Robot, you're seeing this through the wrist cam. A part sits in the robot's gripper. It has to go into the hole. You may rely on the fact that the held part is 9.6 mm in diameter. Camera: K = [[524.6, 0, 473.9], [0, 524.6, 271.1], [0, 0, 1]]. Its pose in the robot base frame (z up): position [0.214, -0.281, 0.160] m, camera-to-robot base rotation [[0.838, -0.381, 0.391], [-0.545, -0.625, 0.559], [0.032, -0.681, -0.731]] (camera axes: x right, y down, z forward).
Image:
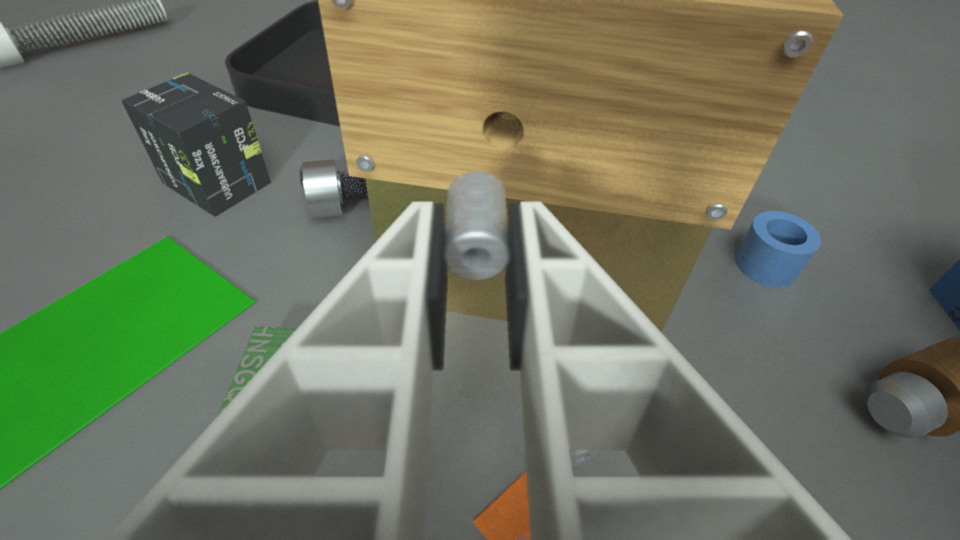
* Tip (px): [476, 195]
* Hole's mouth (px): [502, 130]
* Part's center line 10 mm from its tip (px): [476, 236]
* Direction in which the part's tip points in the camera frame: [0.00, -0.72, 0.69]
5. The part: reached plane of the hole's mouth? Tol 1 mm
No
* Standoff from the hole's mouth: 41 mm
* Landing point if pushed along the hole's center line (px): [509, 79]
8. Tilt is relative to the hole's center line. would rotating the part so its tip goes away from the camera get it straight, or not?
no
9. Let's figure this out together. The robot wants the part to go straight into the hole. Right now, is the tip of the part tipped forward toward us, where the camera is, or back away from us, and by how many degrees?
Back away from us, 2.5 degrees.
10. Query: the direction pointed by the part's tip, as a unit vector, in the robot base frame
[0.55, 0.84, -0.01]
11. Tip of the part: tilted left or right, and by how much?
Left by 10.1°
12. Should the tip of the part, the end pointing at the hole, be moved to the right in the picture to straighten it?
Yes
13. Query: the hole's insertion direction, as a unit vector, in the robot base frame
[0.69, 0.73, 0.00]
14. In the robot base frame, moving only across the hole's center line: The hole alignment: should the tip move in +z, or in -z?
-z
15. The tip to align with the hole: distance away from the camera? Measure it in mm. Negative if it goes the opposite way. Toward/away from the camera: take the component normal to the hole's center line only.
13
